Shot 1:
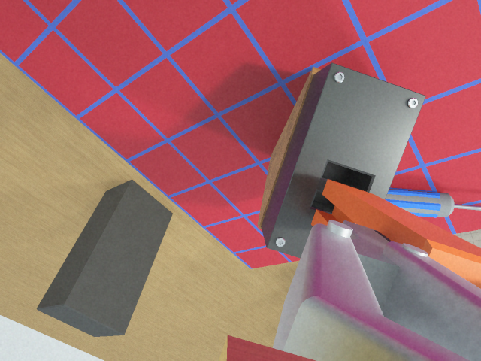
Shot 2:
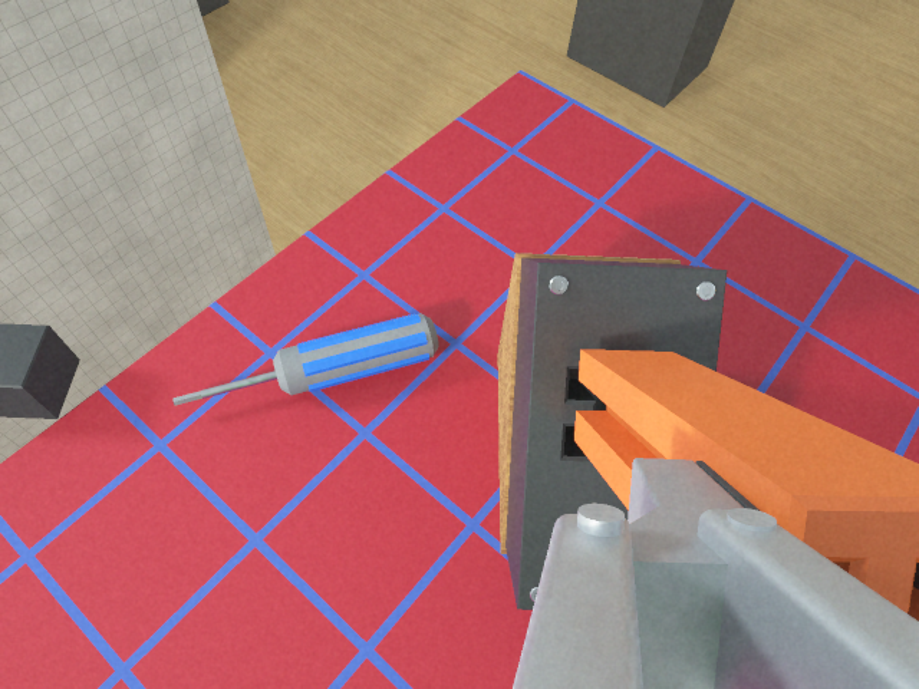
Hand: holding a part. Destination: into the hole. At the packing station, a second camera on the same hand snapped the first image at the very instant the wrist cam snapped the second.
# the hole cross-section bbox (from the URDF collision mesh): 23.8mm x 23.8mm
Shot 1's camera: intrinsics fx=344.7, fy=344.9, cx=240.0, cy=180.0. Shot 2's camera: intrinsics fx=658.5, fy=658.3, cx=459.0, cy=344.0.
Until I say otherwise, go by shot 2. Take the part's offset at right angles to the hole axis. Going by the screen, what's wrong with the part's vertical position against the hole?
It's high
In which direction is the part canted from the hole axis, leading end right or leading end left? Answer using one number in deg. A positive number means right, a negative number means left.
-3
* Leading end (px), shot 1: (341, 208)
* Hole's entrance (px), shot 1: (342, 191)
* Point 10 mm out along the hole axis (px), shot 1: (348, 195)
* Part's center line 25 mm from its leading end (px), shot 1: (357, 222)
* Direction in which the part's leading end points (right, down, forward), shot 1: [0.03, -0.14, 0.99]
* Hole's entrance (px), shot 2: (612, 415)
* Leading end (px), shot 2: (621, 395)
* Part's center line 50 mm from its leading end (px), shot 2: (708, 462)
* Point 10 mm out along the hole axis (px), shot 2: (622, 426)
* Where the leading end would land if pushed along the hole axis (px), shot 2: (614, 388)
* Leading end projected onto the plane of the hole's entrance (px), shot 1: (337, 205)
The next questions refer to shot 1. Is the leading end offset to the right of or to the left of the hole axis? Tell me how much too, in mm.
Left, 2.3 mm
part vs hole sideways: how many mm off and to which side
2.3 mm, left
